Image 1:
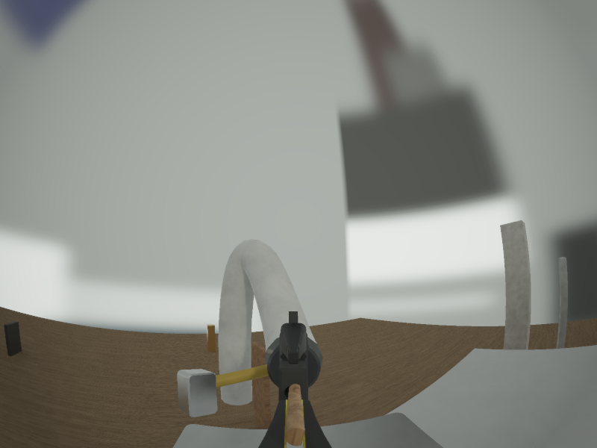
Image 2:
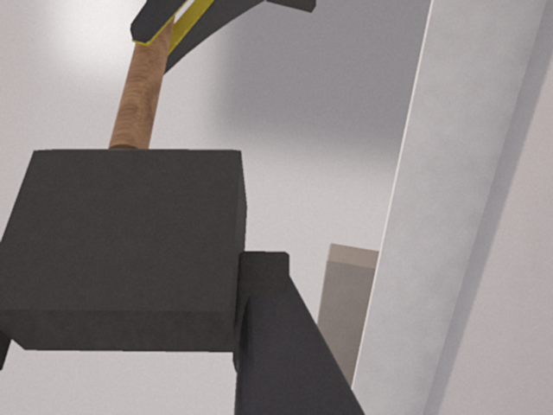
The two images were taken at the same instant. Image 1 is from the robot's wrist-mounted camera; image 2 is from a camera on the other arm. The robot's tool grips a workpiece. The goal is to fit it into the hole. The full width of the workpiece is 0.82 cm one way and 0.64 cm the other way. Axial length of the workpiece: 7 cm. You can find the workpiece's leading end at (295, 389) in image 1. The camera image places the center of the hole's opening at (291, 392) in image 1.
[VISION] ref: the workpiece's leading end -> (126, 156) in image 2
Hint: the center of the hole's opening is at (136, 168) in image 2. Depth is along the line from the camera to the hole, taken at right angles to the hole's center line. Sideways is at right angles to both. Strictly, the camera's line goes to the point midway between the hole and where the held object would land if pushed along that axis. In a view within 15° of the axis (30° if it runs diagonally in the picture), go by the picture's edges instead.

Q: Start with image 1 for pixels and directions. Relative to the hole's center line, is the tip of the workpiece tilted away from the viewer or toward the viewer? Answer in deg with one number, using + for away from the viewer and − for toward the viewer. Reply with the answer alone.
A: 0
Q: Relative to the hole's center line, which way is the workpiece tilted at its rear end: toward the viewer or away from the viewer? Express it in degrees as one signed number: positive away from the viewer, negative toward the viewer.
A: 0
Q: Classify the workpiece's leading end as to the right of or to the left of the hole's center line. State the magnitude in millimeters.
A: 2.3 mm right
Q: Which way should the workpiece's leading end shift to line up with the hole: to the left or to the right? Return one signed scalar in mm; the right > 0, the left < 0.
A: -2.3
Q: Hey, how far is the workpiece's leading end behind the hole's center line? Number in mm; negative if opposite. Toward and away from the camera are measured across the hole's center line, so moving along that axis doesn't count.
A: -3.5
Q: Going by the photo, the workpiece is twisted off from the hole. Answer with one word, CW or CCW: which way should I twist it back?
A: CCW
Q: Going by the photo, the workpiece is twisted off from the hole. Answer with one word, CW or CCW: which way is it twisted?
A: CW
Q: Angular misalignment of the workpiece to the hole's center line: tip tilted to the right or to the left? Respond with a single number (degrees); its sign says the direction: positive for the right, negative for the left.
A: 0
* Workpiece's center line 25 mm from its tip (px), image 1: (295, 401)
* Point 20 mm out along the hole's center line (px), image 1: (291, 401)
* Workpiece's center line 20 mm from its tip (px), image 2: (141, 90)
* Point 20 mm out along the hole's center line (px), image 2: (151, 98)
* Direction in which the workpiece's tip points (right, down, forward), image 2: [-0.02, 0.82, -0.57]
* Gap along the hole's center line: 5.0 mm
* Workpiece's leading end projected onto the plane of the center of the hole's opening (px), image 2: (122, 175)
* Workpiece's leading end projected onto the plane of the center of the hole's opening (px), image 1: (295, 387)
